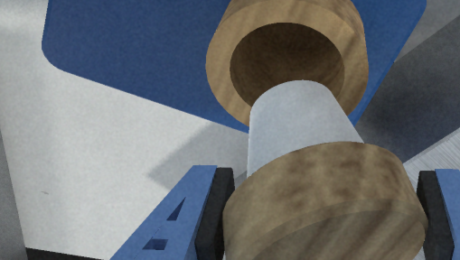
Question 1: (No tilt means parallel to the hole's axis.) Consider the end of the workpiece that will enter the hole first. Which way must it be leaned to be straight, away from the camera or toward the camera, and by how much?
Away from the camera, 9°
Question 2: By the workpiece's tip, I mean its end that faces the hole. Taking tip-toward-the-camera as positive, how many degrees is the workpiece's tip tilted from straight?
9 degrees
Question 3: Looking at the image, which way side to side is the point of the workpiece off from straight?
Left
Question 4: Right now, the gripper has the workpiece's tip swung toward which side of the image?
Left
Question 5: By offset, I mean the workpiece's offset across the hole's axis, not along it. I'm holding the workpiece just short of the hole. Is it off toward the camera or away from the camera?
It's off away from the camera.
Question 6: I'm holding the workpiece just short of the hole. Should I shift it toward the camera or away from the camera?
I should shift it toward the camera.
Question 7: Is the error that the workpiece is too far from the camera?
Yes
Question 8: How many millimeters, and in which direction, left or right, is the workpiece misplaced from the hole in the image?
2.0 mm, right
